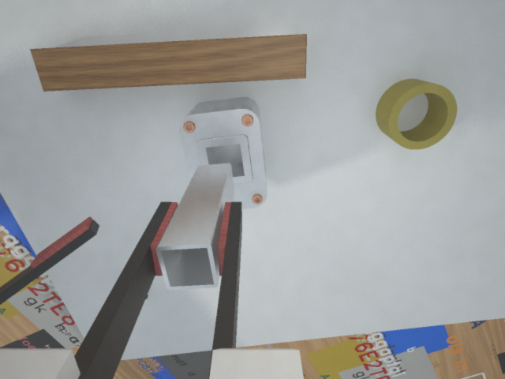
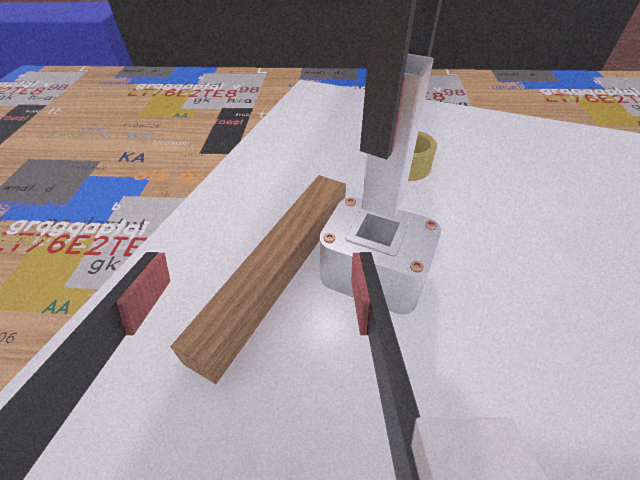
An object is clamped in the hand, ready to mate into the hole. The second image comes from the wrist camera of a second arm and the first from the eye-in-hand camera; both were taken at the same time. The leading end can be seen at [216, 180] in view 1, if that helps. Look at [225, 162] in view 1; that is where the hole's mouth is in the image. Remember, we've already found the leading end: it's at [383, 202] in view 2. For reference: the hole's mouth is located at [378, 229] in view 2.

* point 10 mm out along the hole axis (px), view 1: [223, 169]
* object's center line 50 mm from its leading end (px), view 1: [194, 248]
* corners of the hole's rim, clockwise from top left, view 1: [205, 147], [240, 143], [244, 175], [211, 179]
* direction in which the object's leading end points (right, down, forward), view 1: [0.03, -0.43, 0.90]
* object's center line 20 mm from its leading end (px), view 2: [388, 165]
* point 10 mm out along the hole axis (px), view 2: [380, 214]
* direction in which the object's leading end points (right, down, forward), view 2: [0.03, 0.66, 0.75]
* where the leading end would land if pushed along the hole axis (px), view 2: [378, 233]
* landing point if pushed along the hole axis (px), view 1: [220, 164]
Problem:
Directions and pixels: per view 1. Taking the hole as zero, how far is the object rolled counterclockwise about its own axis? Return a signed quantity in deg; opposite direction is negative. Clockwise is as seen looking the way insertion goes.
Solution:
-1.3
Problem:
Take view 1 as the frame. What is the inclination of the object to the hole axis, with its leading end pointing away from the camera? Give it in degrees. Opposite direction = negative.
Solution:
-0.3
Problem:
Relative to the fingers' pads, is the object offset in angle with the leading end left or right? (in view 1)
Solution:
right
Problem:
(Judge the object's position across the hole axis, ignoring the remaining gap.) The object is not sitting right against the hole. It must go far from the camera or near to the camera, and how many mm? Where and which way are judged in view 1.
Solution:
Near to the camera, by 2 mm.
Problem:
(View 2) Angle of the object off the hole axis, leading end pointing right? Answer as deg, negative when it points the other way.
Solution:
0.3
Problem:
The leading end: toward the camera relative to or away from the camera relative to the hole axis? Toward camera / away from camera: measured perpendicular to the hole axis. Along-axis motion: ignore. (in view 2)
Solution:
toward
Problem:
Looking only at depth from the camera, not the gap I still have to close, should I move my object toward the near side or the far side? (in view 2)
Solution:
Toward the far side.
